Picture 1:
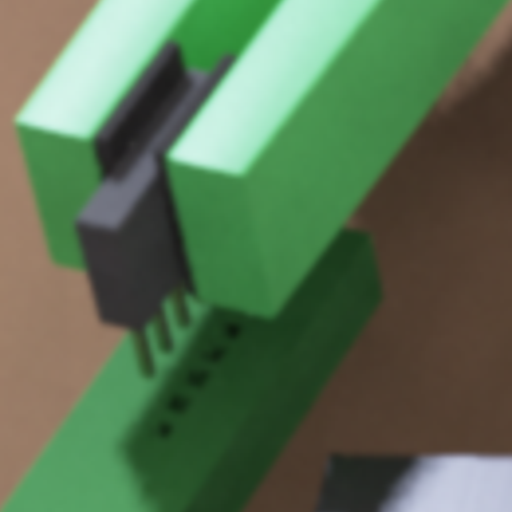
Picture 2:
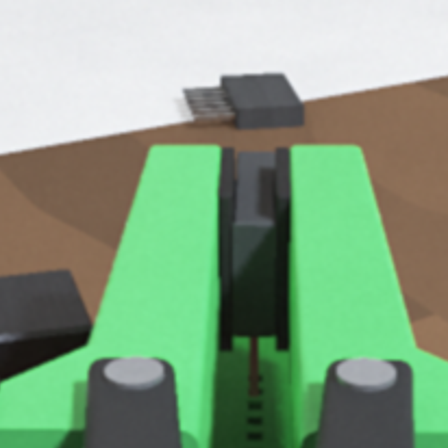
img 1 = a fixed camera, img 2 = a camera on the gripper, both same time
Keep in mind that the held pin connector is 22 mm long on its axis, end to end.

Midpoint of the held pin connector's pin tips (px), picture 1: [193, 312]
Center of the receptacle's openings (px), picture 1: [205, 365]
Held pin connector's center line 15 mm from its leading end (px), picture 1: [165, 199]
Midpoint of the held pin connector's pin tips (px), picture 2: [254, 357]
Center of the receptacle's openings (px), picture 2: [254, 412]
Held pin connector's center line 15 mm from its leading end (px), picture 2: [254, 240]
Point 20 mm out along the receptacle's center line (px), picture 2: [254, 259]
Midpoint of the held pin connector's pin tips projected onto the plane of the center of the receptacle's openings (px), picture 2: [254, 412]
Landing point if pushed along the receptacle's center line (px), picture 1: [205, 365]
